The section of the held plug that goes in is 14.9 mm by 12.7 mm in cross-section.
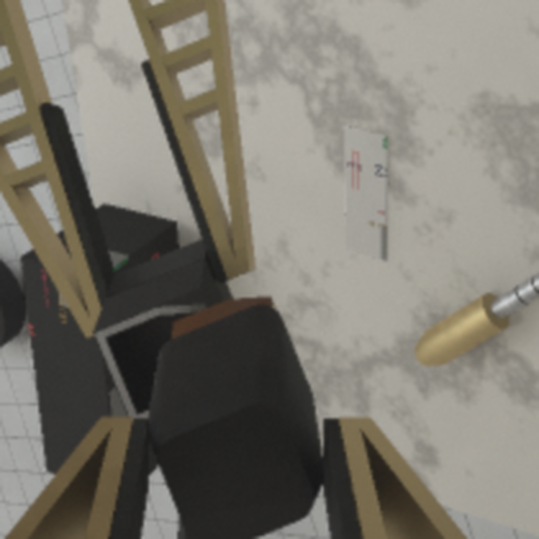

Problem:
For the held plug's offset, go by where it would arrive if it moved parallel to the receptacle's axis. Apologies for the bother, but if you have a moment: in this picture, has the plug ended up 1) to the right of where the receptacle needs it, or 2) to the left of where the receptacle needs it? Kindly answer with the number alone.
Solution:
1
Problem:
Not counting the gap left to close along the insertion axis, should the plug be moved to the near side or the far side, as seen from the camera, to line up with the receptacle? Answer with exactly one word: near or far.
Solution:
far
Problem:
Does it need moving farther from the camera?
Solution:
Yes.
